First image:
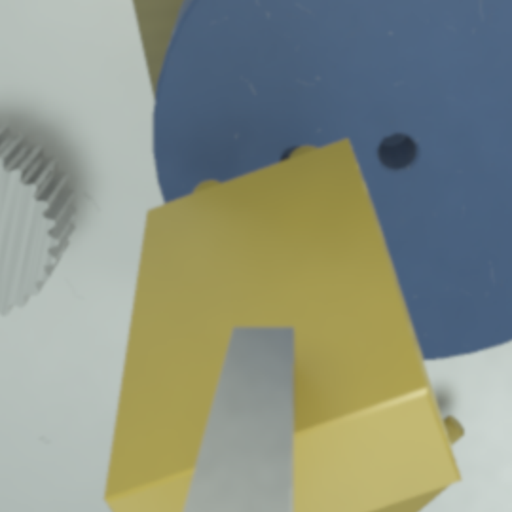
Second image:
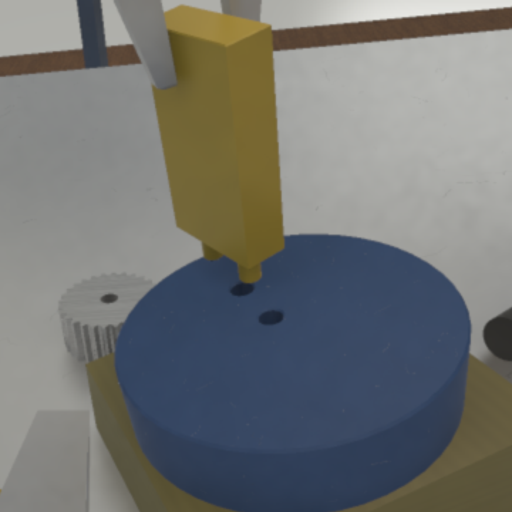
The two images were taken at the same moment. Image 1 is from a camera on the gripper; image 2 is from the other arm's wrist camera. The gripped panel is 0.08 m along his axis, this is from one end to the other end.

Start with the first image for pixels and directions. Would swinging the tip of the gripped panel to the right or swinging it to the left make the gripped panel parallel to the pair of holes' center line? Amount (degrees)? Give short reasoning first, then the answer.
Tip at (259, 178)
30 mm back along its center line: (266, 260)
If it were straight, that would be at (256, 262)
The difference has a component of 10.0 px to the right
At about 6.07 px/mm, that's 10.0 / 6.07 = 1.6 mm
Its back end leans asin(1.6 / 30) = 3° that way, so its tip points to the left
=> 3 degrees right
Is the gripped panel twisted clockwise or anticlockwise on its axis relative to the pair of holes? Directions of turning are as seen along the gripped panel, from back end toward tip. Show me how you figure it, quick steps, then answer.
Across its tip, its midline runs from (194, 202) to (324, 155)
Matched to the pair of holes, that would run from (190, 189) to (327, 168)
So it's rolled about 12° anticlockwise
=> anticlockwise
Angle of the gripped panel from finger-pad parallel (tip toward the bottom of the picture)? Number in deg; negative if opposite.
1
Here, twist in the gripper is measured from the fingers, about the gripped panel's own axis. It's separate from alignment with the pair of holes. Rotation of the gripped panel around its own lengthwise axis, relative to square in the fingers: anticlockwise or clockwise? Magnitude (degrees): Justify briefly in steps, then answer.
Across its tip, its midline runs from (194, 202) to (324, 155)
Square in the fingers, that would run from (189, 182) to (328, 175)
So it's rolled about 19° anticlockwise
=> 19 degrees anticlockwise
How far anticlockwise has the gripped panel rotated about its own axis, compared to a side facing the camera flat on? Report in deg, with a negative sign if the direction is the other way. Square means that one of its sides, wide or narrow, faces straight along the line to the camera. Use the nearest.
16
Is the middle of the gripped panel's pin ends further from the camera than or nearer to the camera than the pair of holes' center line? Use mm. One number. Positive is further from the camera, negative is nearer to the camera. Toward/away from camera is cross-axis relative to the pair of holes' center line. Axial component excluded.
0.5
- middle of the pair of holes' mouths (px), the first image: (348, 159)
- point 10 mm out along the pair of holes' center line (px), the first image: (351, 183)
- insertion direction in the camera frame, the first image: [-0.05, -0.44, 0.90]
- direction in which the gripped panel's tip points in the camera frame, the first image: [-0.10, -0.42, 0.90]
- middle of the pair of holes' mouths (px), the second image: (255, 301)
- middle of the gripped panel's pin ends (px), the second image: (231, 266)
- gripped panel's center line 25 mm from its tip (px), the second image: (223, 202)
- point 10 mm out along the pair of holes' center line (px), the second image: (252, 276)
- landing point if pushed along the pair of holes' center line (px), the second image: (233, 277)
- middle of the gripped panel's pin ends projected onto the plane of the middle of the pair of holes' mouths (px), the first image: (259, 167)
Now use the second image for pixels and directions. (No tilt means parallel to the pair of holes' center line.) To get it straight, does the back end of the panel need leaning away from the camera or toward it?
Away from the camera
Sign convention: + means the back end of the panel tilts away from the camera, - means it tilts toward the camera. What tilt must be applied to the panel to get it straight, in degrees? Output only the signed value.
+3
